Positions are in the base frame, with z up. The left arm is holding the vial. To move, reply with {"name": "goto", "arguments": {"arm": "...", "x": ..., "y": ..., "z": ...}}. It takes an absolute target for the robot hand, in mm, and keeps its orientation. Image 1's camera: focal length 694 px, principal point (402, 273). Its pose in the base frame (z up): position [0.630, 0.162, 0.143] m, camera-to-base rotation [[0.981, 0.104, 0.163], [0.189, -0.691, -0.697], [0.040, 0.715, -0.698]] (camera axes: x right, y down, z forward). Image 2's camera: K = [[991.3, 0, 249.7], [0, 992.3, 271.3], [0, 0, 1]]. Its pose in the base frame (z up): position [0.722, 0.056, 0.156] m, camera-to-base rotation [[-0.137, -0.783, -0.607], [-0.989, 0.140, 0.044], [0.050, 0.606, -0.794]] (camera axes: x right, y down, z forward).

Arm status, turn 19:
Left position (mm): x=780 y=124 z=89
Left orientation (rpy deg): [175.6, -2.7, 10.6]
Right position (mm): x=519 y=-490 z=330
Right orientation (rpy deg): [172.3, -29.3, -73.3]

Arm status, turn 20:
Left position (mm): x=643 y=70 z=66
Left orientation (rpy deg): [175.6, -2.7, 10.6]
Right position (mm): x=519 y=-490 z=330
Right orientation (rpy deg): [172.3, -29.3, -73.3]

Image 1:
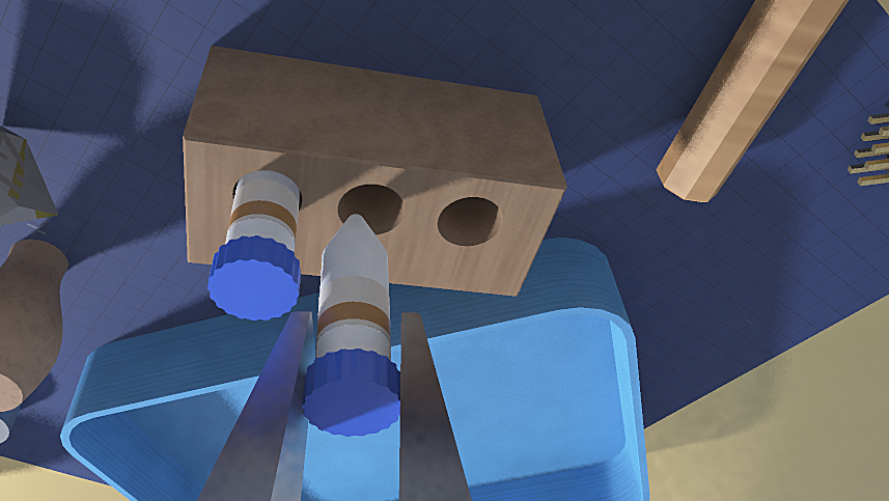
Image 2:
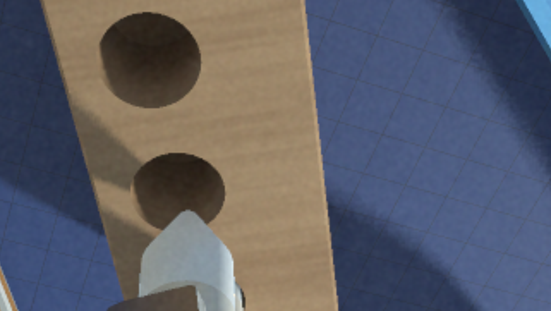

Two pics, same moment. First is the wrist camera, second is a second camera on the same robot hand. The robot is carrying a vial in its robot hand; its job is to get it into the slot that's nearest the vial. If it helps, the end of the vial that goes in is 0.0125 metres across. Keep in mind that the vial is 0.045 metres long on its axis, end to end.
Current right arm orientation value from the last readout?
[172.3, -29.3, -73.3]

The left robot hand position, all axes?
x=643 y=70 z=66
